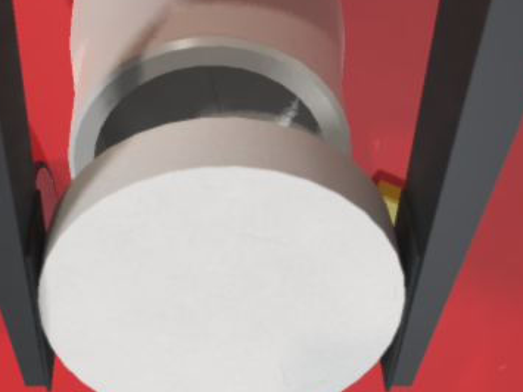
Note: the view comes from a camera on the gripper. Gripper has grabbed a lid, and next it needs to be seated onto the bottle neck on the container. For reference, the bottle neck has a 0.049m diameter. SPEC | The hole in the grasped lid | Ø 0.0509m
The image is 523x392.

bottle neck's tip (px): (209, 167)
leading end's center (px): (219, 261)
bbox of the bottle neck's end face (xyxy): [74, 46, 345, 266]
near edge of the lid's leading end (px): (216, 116)
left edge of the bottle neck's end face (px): (74, 171)
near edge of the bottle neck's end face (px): (206, 46)
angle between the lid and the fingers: 90.0°
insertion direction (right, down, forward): [0.00, -0.75, 0.66]
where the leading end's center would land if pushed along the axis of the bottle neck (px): (216, 178)
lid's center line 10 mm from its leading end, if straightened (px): (220, 306)

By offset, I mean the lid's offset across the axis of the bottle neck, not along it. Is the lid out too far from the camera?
Yes

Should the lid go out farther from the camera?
No
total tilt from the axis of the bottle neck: 0.2°
